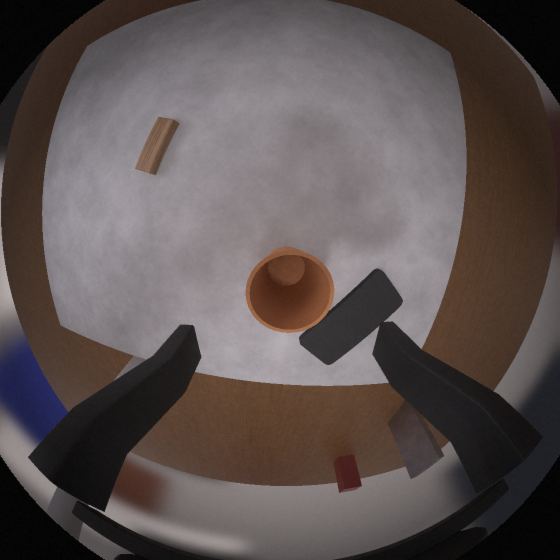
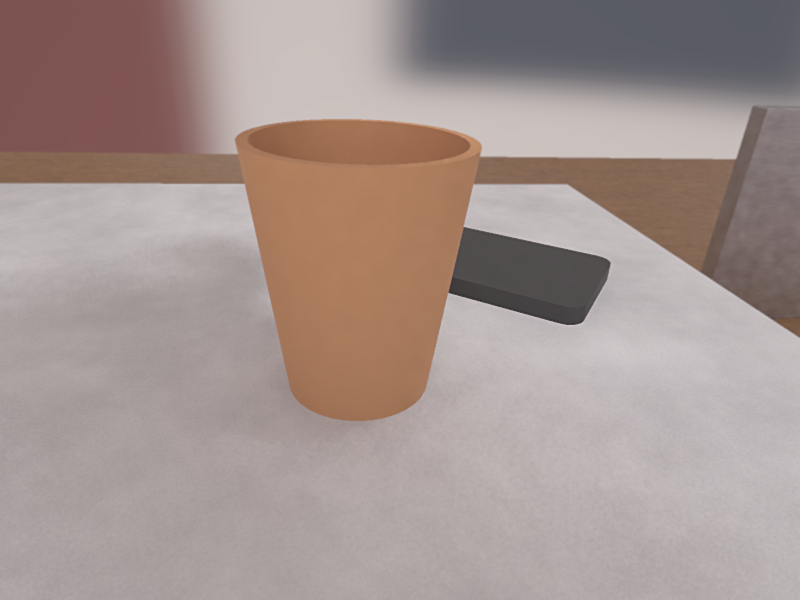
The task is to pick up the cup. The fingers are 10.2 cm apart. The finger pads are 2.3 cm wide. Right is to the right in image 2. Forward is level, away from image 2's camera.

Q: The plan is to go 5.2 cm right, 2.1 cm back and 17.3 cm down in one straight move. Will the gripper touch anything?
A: Yes.
